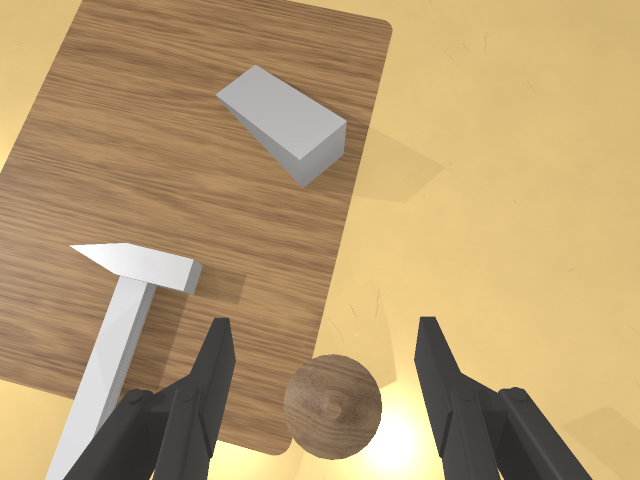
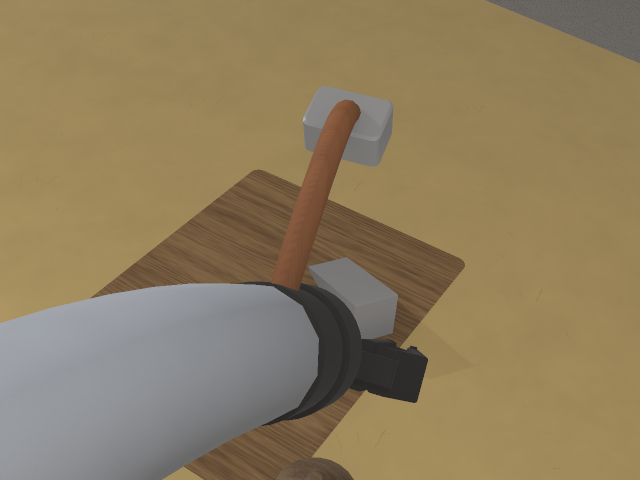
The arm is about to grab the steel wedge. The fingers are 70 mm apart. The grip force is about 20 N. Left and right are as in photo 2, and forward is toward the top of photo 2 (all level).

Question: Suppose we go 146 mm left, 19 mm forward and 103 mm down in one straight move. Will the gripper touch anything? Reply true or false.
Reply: false
